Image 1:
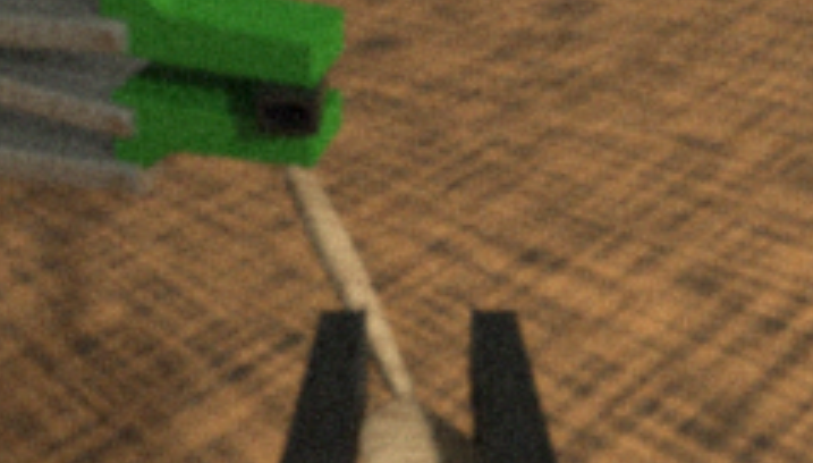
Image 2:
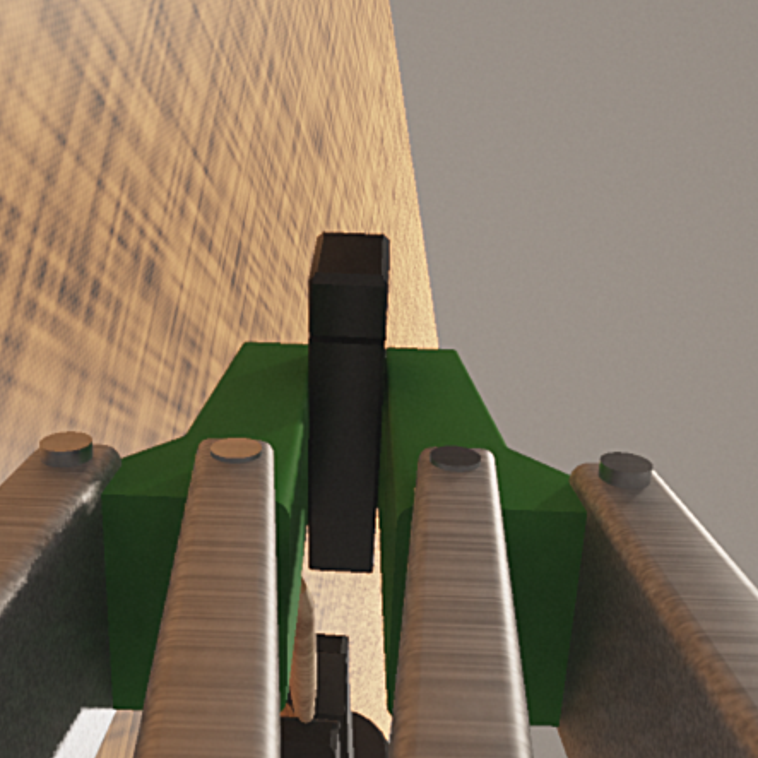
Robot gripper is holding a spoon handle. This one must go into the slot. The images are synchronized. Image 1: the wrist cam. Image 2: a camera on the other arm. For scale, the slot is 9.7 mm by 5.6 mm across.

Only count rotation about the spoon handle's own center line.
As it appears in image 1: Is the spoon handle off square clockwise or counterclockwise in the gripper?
Clockwise

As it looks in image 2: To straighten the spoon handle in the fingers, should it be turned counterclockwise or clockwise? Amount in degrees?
Clockwise, 32 degrees
